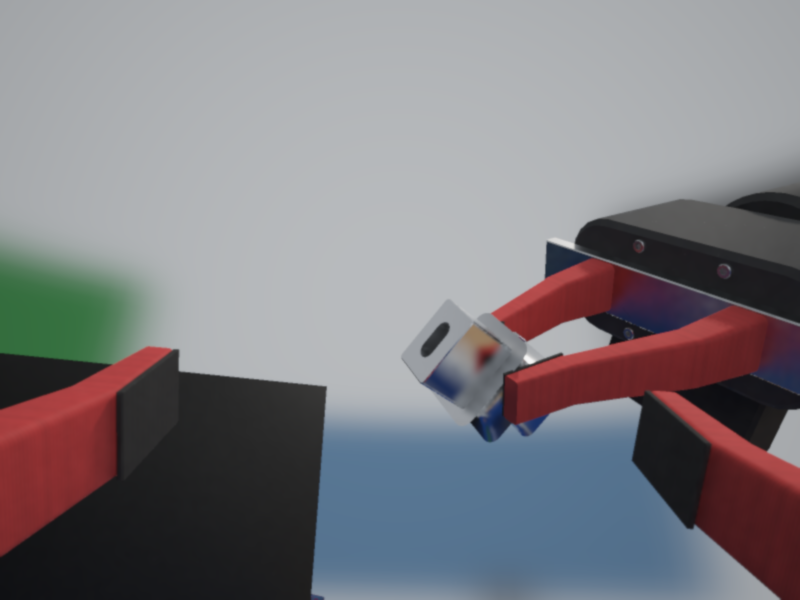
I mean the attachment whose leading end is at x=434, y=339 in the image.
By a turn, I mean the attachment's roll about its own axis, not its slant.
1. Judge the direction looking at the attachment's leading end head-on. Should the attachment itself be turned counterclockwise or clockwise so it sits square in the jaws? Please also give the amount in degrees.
8° counterclockwise
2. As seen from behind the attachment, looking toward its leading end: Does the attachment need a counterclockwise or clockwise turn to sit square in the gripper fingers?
clockwise
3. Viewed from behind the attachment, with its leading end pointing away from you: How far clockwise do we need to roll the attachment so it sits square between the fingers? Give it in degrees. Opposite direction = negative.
8
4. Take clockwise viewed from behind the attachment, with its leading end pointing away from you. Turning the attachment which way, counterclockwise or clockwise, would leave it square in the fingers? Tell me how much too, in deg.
8° clockwise
